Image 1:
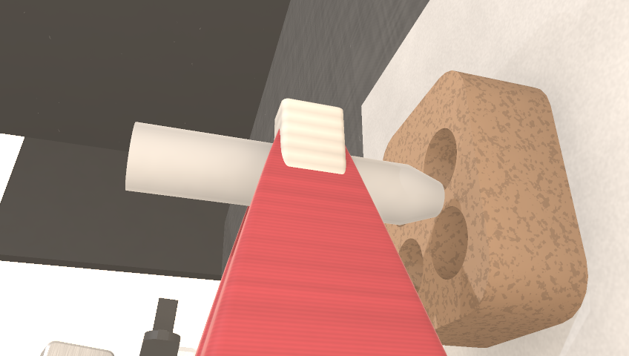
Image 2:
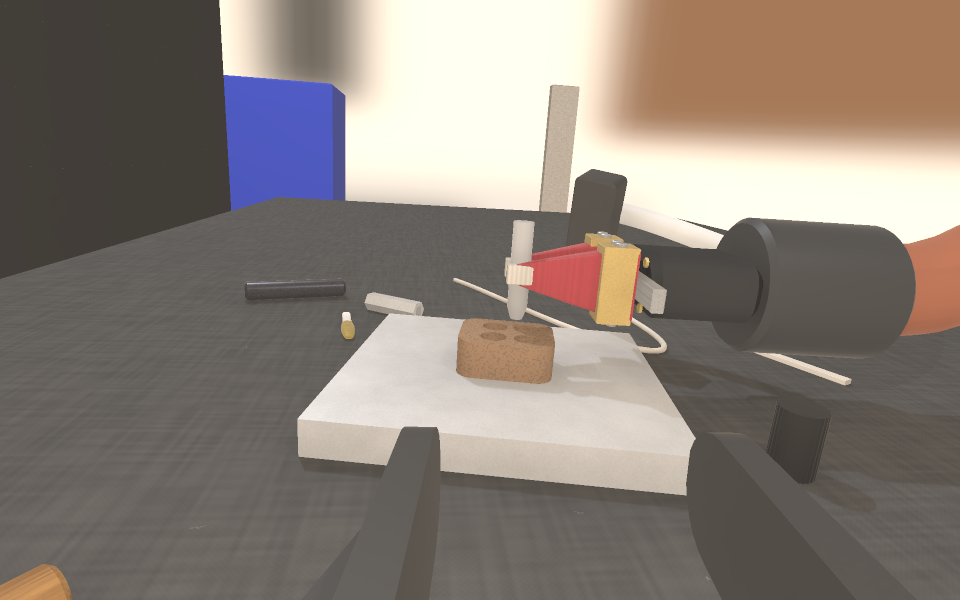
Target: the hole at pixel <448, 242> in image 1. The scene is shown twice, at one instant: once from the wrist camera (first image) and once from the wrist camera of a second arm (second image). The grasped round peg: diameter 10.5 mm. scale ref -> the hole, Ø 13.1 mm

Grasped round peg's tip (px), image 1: (435, 199)
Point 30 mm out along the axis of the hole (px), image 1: (284, 222)
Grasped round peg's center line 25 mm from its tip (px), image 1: (297, 179)
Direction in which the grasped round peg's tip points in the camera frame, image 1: [0.96, 0.14, 0.25]
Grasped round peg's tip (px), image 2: (516, 318)
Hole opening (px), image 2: (526, 329)
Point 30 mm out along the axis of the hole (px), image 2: (531, 273)
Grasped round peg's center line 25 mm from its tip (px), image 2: (519, 272)
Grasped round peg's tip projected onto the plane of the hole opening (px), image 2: (515, 325)
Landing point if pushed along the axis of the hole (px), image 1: (456, 202)

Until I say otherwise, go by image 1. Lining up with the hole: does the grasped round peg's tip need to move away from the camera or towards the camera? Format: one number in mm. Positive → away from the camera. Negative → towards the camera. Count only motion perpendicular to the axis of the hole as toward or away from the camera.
+1.3

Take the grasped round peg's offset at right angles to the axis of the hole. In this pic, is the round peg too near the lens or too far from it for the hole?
Too near

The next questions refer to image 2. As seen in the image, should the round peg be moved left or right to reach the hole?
Right

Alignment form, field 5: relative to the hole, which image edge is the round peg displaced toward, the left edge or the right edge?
Left edge
